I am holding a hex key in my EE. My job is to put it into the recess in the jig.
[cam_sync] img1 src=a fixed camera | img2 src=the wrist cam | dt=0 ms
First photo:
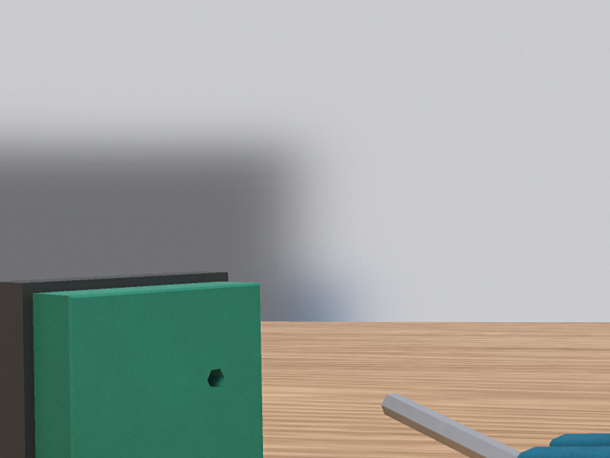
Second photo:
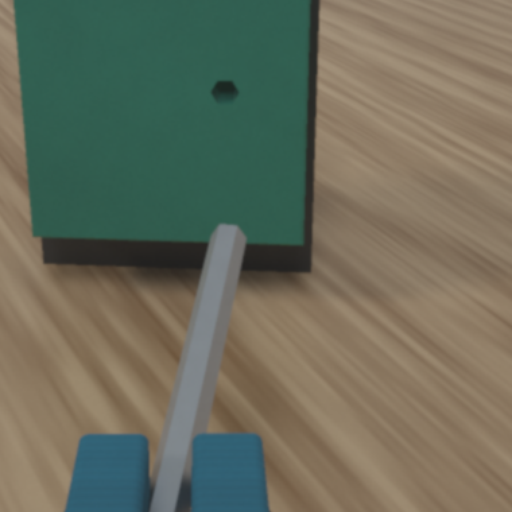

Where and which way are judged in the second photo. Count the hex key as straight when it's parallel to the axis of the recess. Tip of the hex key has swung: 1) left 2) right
2

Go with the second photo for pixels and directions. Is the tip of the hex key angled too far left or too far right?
Too far right

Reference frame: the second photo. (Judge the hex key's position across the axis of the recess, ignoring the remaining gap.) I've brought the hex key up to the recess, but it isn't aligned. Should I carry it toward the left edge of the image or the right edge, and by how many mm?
The left edge, 3.2 mm

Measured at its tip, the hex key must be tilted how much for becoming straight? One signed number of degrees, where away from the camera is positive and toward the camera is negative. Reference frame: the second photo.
+12.4°
